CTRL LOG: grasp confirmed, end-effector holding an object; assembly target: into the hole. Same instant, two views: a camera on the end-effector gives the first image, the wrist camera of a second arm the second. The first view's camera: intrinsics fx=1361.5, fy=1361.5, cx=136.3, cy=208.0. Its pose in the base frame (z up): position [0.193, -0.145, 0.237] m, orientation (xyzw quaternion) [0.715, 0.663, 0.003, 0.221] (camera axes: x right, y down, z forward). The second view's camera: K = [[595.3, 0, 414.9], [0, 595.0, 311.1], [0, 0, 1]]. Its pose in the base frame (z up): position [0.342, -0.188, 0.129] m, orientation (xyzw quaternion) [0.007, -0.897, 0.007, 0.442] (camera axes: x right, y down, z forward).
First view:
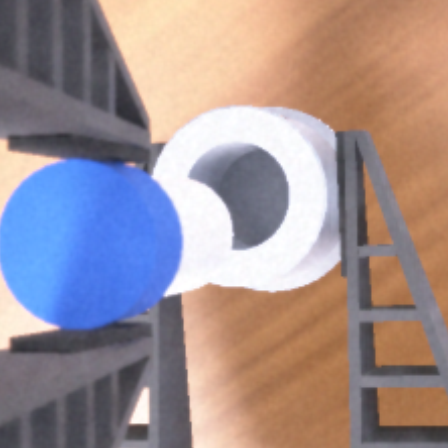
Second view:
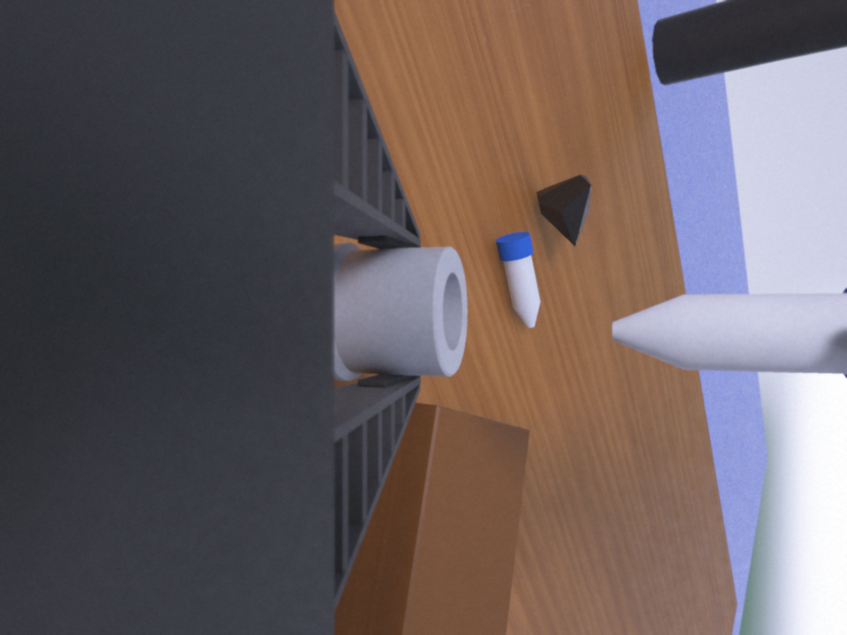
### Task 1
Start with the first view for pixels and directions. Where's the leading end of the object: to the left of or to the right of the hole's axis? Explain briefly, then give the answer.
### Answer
Tip at (204, 231), hole at (236, 195)
Gap along the axis ≈ 28.9 mm
Pushed straight in, it lands at (261, 231)
Its miss has a component of 25.1 px to the right
Scale that way ≈ 7.2 px/mm
Offset = 25.1 / 7.2 = 3.5 mm
Final answer: Right
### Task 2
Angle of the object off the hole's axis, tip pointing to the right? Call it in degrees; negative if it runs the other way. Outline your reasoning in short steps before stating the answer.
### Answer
Tip at (204, 231)
30 mm back along its center line: (120, 240)
If it were straight, that would be at (119, 232)
The difference has a component of 0.4 px to the right
At about 10.06 px/mm, that's 0.4 / 10.06 = 0.0 mm
Its rear end leans asin(0.0 / 30) = 0° that way
Final answer: 0
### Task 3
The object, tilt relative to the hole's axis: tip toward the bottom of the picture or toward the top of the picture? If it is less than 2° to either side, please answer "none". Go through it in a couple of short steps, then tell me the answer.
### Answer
Tip at (204, 231)
30 mm back along its center line: (120, 240)
If it were straight, that would be at (119, 232)
The difference has a component of 7.3 px toward the bottom of the picture
At about 10.64 px/mm, that's 7.3 / 10.64 = 0.7 mm
Its rear end leans asin(0.7 / 30) = 1° that way, so its tip points toward the top of the picture
Final answer: none
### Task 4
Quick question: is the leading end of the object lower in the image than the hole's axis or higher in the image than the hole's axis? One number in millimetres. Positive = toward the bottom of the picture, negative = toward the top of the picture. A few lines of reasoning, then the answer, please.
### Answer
Tip at (204, 231), hole at (236, 195)
Gap along the axis ≈ 28.9 mm
Pushed straight in, it lands at (261, 231)
Its miss has a component of 35.1 px toward the bottom of the picture
Scale that way ≈ 7.38 px/mm
Offset = 35.1 / 7.38 = 4.8 mm
Final answer: 4.8
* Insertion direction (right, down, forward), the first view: [0.31, 0.01, 0.95]
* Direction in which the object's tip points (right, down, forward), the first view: [0.31, -0.01, 0.95]
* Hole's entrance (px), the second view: (453, 311)
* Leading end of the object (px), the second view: (612, 331)
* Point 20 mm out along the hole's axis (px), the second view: (560, 311)
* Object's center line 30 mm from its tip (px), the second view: (821, 333)
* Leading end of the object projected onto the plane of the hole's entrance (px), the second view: (446, 329)
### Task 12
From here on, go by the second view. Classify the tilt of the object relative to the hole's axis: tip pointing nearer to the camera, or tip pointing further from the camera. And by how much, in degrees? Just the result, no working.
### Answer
Further, 1°
